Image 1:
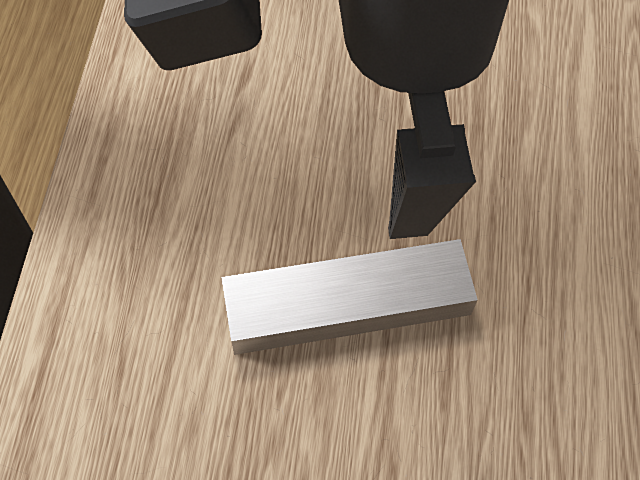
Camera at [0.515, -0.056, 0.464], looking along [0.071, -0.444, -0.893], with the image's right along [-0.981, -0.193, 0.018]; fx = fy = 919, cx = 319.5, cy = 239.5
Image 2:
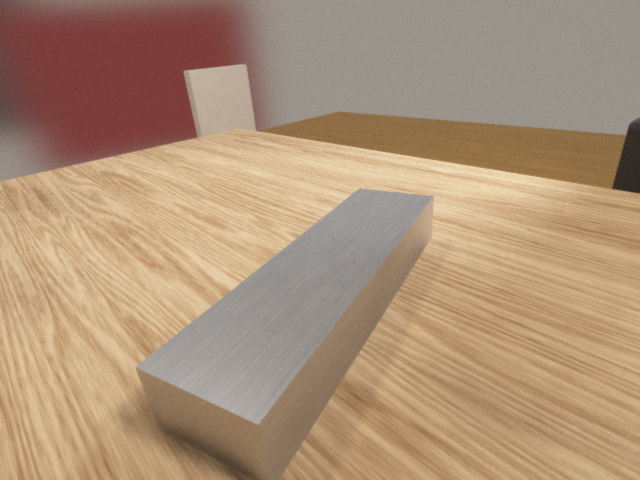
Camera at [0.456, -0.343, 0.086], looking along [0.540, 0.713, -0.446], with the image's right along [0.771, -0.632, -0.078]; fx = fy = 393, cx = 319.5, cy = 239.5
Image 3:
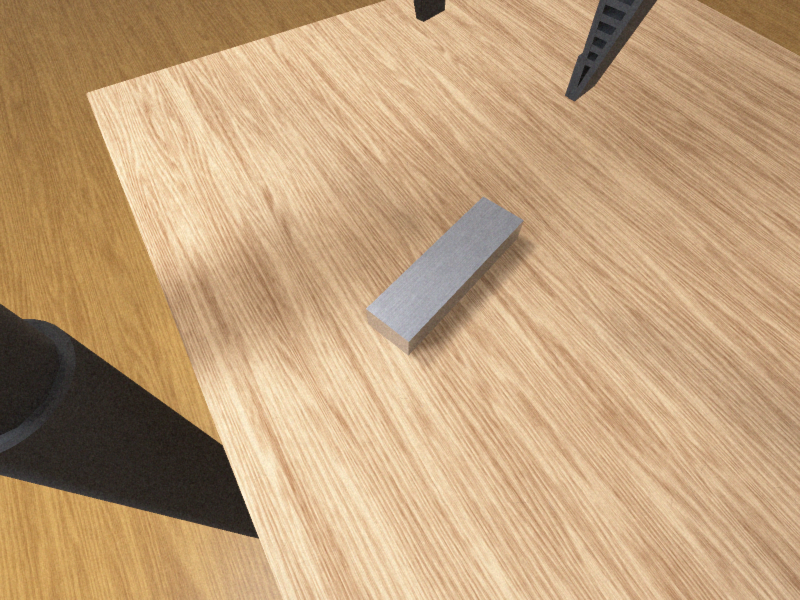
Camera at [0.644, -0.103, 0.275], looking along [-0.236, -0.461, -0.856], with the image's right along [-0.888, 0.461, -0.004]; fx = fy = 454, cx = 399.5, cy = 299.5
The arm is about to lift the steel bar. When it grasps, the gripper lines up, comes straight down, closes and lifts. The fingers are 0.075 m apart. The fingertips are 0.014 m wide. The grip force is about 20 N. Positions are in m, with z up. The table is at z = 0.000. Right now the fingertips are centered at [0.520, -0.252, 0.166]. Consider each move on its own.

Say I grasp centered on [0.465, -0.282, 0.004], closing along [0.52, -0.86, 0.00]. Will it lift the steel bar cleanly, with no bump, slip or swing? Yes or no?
No

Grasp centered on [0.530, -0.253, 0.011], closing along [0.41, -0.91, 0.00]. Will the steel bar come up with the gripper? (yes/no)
yes

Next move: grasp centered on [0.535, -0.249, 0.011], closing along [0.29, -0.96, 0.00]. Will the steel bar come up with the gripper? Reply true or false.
true

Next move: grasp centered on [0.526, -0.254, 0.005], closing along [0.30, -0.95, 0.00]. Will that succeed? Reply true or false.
true

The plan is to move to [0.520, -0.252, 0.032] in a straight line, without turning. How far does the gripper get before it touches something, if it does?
All the way

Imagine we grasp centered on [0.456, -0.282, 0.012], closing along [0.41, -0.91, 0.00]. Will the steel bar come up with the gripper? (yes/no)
no

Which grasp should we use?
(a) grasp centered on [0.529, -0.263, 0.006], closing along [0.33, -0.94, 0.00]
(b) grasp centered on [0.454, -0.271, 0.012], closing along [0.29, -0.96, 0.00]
(a)

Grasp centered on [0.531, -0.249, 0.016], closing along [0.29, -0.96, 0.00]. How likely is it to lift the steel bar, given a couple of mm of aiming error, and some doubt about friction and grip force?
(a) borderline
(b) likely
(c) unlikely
a

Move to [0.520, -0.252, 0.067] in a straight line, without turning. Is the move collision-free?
Yes.
